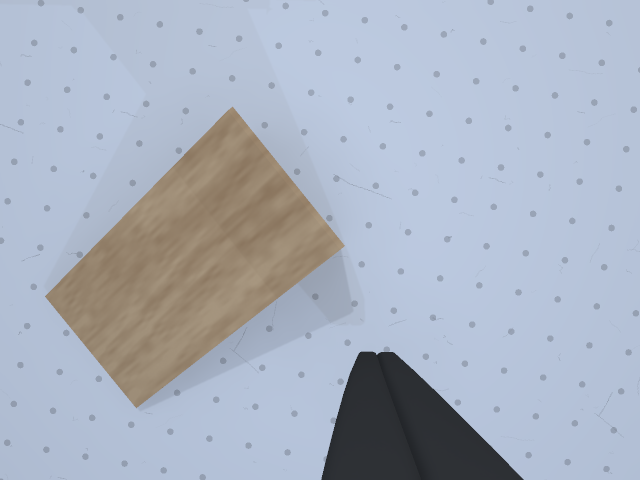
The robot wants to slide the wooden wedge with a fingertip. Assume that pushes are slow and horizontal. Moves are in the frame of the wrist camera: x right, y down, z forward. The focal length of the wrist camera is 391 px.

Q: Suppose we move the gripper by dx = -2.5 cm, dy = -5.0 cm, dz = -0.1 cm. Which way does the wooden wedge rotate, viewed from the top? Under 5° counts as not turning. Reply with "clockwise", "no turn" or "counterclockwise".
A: counterclockwise

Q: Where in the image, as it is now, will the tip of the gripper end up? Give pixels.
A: (310, 233)

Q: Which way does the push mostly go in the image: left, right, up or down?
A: up

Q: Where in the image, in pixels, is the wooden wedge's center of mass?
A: (215, 247)

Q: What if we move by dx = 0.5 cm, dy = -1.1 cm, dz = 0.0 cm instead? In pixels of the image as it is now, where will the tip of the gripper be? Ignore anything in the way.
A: (389, 335)

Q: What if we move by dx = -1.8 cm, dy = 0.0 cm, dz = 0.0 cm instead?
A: (327, 364)

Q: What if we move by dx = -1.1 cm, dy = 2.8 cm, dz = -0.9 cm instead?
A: (348, 448)

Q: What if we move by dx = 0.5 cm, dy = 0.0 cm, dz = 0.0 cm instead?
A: (388, 364)

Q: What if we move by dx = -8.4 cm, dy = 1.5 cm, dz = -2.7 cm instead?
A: (116, 440)

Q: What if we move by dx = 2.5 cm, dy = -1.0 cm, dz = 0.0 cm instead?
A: (442, 338)

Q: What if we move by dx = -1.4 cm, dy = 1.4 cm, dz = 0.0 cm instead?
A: (339, 401)
